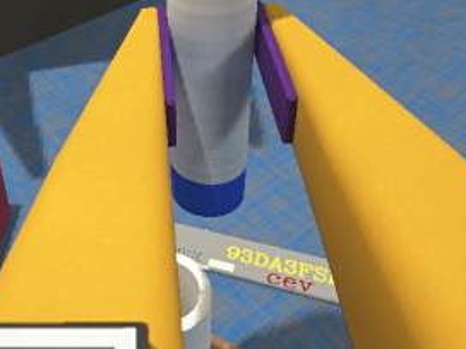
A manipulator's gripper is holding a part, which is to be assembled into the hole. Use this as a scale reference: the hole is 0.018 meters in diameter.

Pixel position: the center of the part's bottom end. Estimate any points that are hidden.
[207, 193]
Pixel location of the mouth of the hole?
[163, 289]
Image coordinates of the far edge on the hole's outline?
[163, 259]
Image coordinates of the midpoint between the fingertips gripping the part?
[208, 22]
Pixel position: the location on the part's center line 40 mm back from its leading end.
[210, 41]
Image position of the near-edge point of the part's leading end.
[208, 216]
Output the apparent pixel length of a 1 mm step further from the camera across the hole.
3.5
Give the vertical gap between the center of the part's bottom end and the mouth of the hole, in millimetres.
28 mm
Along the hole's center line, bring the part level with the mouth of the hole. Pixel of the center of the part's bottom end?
[205, 274]
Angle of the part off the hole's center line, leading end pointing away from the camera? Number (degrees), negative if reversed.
0.0
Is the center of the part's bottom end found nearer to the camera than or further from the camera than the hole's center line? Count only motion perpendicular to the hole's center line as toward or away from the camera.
further
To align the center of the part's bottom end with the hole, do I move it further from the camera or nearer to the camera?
nearer
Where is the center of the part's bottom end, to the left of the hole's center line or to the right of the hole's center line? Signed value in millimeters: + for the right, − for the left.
10
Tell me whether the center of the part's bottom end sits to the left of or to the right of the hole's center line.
right
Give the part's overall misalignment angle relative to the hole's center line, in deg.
0.0°
